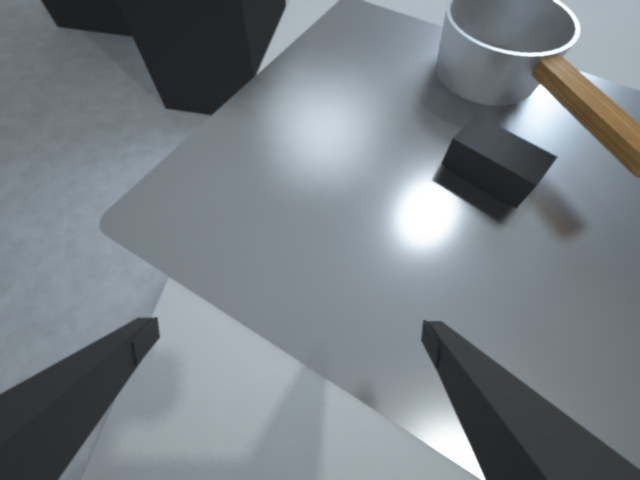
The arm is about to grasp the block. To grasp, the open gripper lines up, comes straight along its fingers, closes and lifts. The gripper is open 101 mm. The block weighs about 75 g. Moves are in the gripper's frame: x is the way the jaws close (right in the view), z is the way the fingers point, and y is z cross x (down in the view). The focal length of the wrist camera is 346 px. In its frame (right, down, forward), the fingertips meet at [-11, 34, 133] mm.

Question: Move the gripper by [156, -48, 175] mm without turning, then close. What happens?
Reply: It's held firmly, and lifts cleanly.
